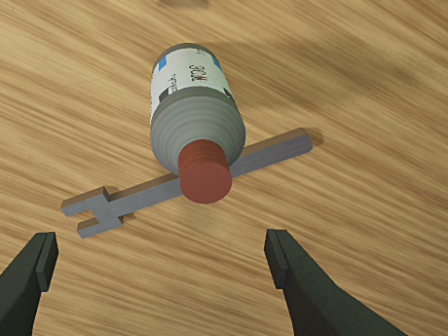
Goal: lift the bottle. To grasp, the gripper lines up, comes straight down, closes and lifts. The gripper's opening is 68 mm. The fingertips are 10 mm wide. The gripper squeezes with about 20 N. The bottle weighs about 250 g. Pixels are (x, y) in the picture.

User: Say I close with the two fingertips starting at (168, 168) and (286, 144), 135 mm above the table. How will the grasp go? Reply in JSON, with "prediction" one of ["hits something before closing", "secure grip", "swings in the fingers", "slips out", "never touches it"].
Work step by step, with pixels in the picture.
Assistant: Way in: clear.
The fingers overlap it by 18 mm from their tips.
Width at the pads: 29 mm
Once gripped, the pads press on it head-on.
Weight: about 250 g
Center of mass: (192, 108), 3 mm horizontally from the middle of where it's gripped
The pads can hold that.
Answer: {"prediction": "secure grip"}
